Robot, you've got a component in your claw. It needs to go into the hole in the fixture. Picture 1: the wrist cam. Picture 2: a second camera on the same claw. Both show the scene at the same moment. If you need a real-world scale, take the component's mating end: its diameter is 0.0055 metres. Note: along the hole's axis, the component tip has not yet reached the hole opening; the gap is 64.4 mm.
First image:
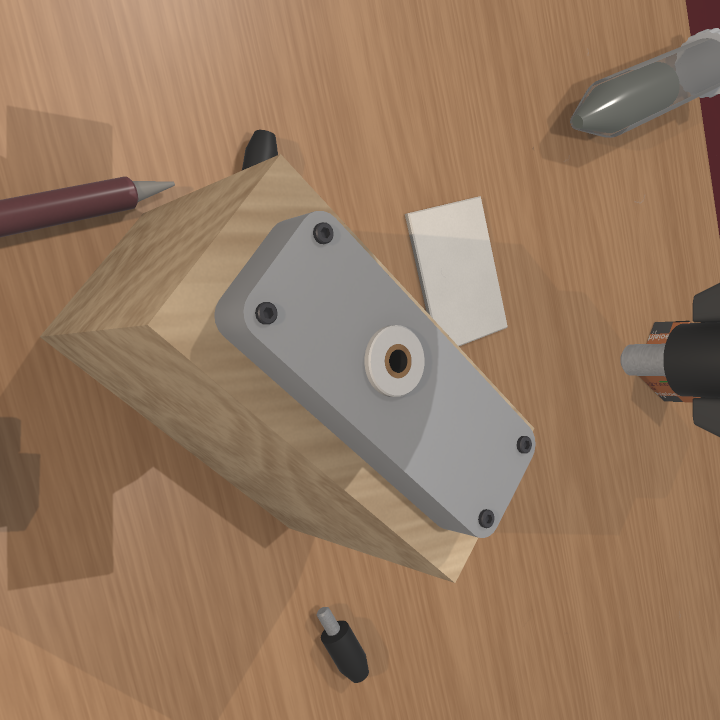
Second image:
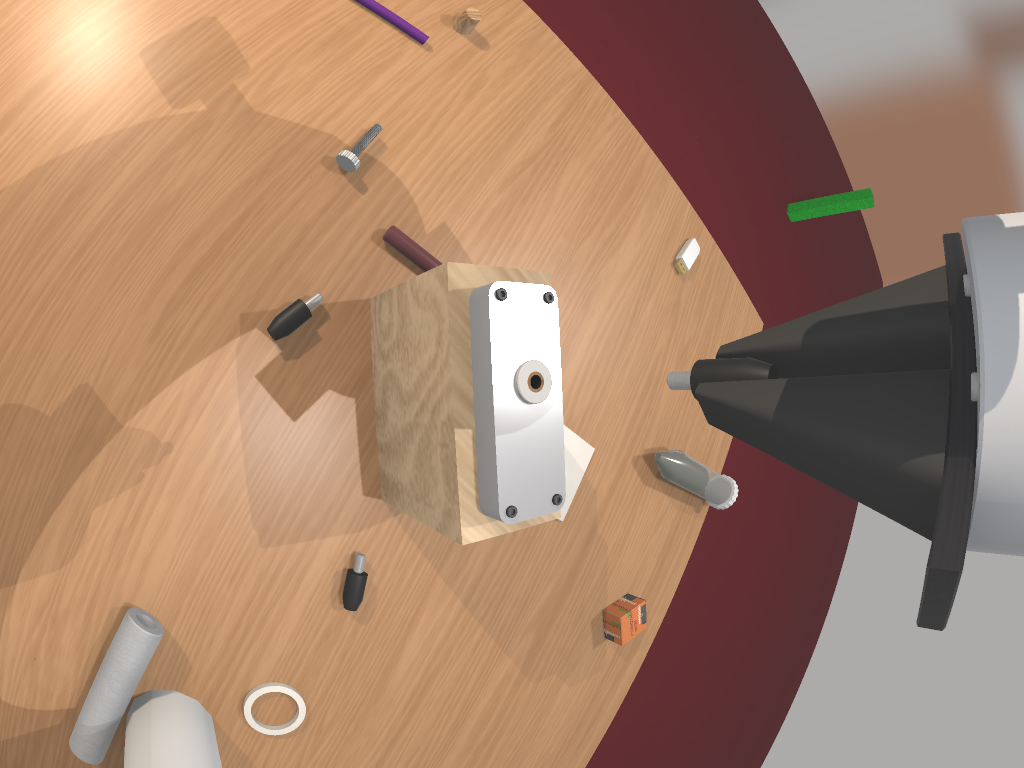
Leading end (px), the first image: (627, 359)
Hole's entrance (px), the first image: (398, 361)
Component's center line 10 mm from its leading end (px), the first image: (679, 359)
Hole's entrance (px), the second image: (535, 382)
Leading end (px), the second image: (670, 380)
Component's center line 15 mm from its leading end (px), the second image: (712, 380)
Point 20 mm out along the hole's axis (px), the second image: (570, 381)
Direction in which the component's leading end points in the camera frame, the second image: [-0.59, 0.00, 0.81]
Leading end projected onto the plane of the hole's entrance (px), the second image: (535, 382)
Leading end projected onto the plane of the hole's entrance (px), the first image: (398, 361)
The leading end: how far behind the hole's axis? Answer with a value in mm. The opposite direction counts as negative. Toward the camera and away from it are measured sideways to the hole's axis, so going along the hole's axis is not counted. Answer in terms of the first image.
0.0
